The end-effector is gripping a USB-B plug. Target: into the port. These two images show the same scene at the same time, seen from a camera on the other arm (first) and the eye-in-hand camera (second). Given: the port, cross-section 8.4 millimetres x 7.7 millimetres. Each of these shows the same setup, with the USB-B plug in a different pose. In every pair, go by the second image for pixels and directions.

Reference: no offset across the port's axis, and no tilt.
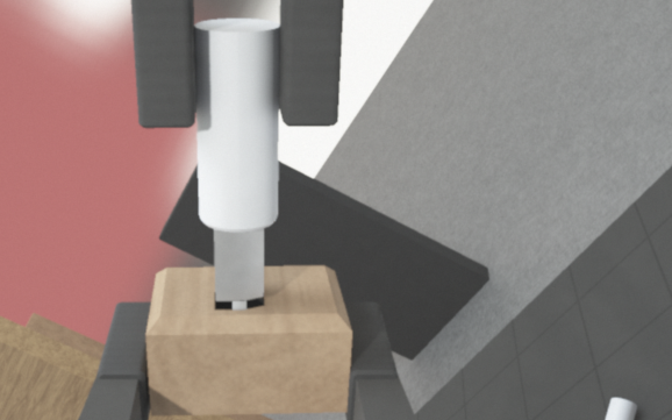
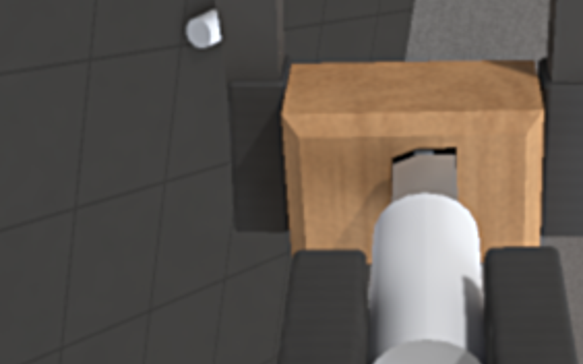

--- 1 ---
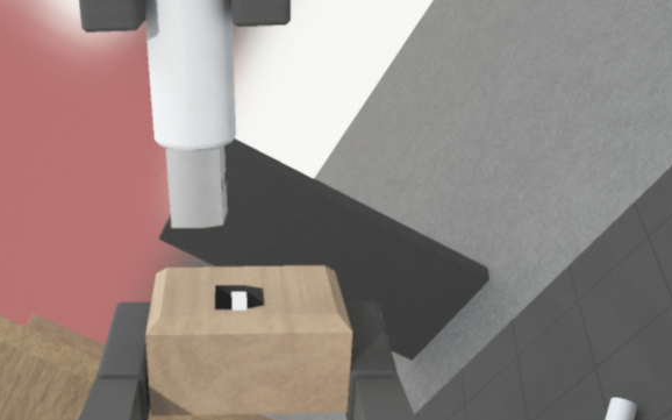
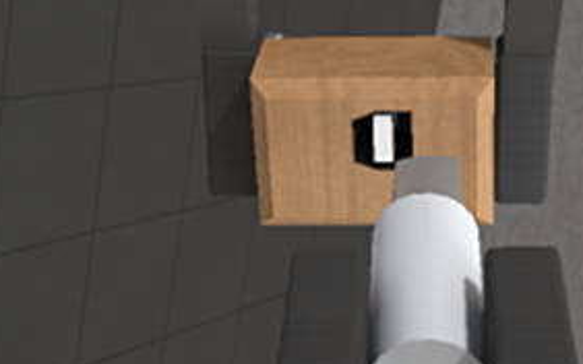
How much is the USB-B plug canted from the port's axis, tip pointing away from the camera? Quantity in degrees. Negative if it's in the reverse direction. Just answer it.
-2
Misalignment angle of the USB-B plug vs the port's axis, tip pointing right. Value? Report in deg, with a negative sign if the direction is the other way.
-2
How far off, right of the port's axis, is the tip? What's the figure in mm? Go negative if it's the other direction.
+5.6
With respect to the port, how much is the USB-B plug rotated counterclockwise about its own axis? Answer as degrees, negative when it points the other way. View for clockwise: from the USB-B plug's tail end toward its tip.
-6
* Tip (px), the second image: [424, 184]
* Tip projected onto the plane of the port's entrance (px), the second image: [427, 137]
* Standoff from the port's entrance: 13.3 mm
